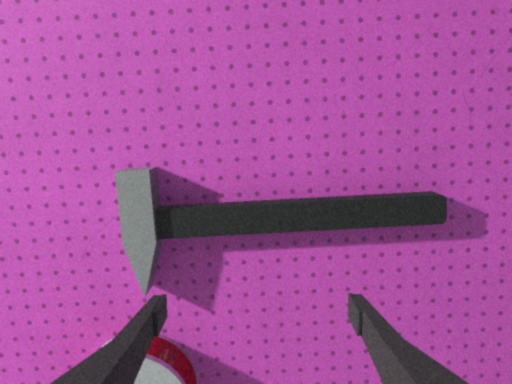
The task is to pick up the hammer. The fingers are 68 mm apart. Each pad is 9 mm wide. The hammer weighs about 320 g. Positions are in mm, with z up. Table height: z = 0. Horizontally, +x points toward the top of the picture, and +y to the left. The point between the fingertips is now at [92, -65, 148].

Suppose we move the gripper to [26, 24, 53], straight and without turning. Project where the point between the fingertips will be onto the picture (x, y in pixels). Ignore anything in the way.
[115, 339]

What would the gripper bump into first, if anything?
Nothing

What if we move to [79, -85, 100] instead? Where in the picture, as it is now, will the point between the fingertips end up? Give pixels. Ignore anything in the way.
[296, 288]

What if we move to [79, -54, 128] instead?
[232, 314]

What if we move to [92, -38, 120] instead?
[197, 278]

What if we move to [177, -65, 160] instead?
[257, 67]
